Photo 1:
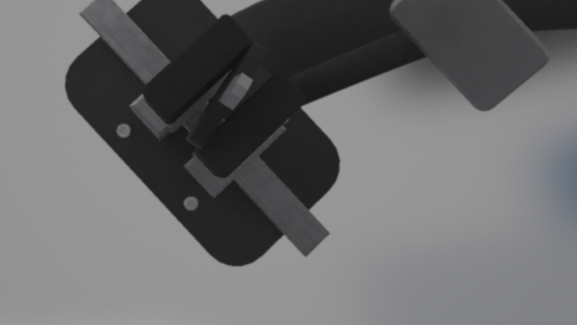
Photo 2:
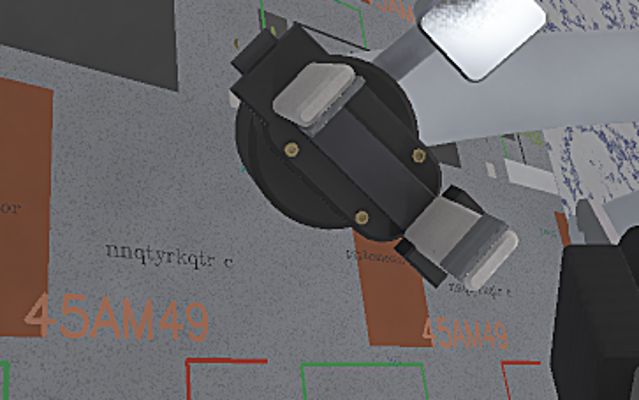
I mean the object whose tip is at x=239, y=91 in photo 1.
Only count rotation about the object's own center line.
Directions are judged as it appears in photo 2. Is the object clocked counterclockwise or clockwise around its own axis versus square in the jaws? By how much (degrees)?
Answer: Clockwise, 13.1°
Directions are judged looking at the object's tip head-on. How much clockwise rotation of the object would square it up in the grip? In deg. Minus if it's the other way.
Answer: +13.1
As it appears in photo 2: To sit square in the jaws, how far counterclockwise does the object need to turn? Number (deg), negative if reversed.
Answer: +13.1
